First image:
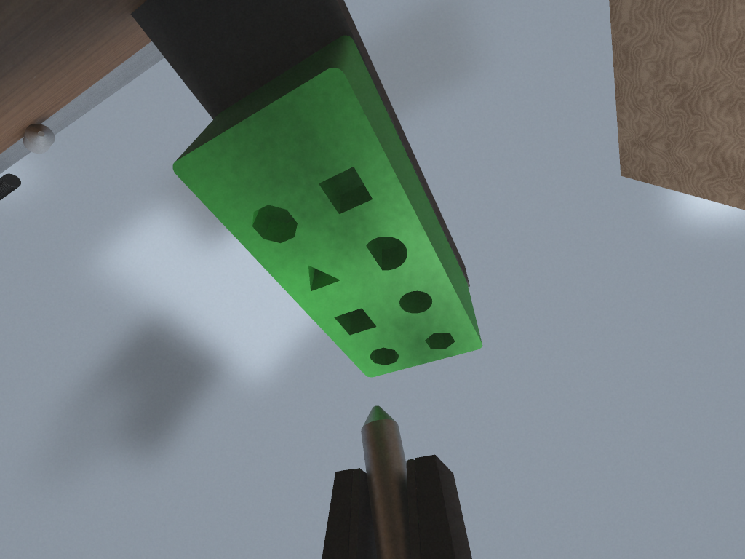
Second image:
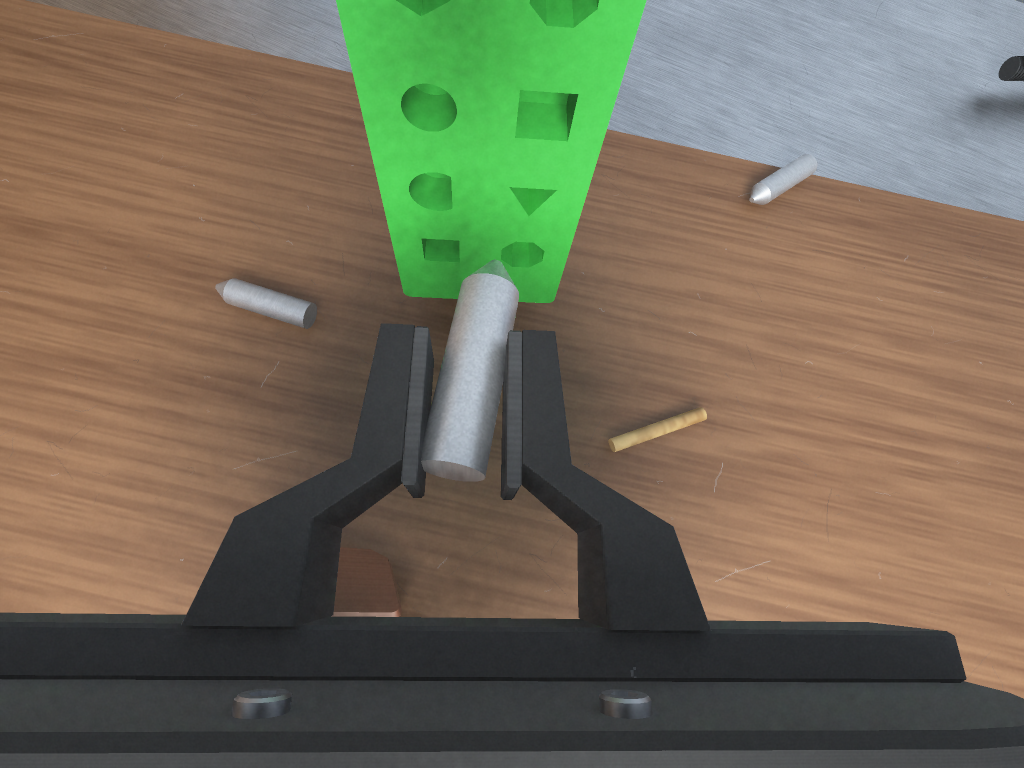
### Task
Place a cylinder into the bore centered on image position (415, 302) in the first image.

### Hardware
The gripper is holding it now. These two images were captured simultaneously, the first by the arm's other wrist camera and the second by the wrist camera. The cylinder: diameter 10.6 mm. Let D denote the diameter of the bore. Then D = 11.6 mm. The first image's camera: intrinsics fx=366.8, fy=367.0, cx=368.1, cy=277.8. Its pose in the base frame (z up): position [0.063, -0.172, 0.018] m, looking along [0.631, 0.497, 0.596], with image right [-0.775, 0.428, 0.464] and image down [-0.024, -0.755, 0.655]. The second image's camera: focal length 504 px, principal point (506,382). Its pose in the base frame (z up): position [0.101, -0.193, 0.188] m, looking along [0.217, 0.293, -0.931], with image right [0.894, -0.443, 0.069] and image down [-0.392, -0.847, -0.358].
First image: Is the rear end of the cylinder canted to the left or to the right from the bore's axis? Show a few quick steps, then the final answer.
Tip at (376,407)
30 mm back along its center line: (396,526)
If it were straight, that would be at (374,528)
The difference has a component of 21.3 px to the right
At about 4.29 px/mm, that's 21.3 / 4.29 = 5.0 mm
Its rear end leans asin(5.0 / 30) = 10° that way, so its tip points to the left
Answer: right

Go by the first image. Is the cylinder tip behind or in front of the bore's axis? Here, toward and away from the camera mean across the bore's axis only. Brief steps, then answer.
The first image: tip at (376,407), bore at (415,302)
The second image: tip at (496,263), bore at (429,108)
Let g be the gap along the axis, d the offset away from the first image's camera, and s the offset to the right in the first image
s ≈ -14.0 mm
In the first image it looks 29.7 mm out along the axis: 0.73 g + 0.68 d + 0.05 s = 29.7
In the second image it looks 23.0 mm out along the axis: 0.66 g - 0.73 d - 0.19 s = 23.0
Solving: g = 36.7 mm, d = 5.3 mm
Answer: behind
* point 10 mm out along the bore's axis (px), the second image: (425,145)
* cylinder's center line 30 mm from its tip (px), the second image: (463,412)
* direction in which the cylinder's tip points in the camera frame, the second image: [0.16, -0.89, 0.42]
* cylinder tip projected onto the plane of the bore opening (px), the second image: (500,116)
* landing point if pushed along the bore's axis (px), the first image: (377,313)

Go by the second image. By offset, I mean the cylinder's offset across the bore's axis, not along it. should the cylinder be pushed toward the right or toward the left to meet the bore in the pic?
toward the left

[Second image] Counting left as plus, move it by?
14.9 mm
